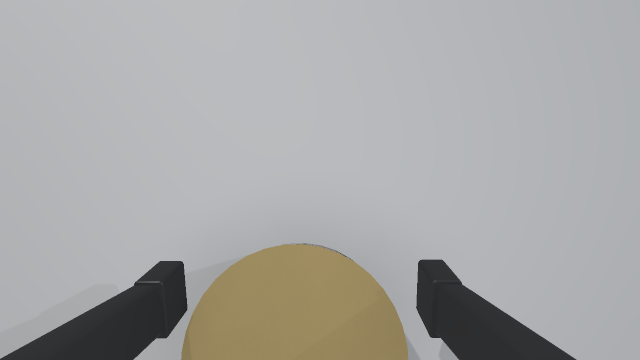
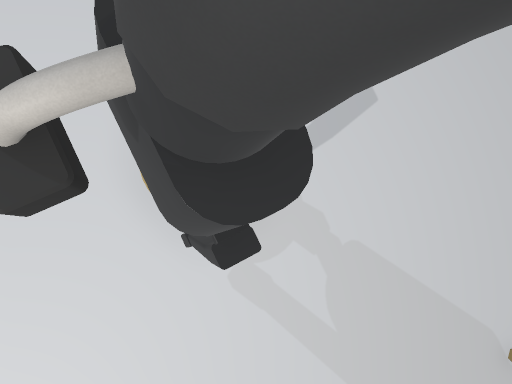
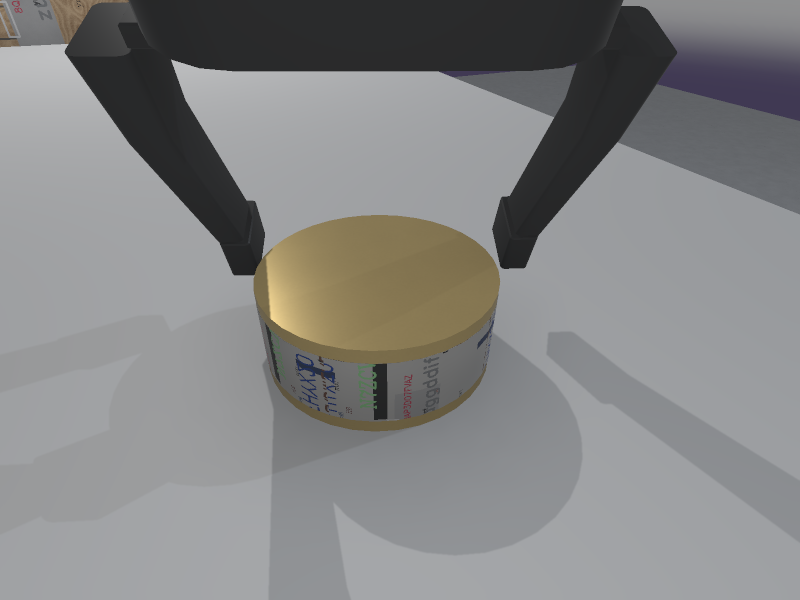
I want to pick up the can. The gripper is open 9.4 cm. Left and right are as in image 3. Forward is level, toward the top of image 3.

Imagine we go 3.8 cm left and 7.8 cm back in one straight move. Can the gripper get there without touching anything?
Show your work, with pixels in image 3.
Path of the gripper's tip: [381, 250] to [231, 395]
Height above the table: 2.7 cm to 2.7 cm
After 1.3 cm, a finger hits the can at [495, 264].
Answer: No.
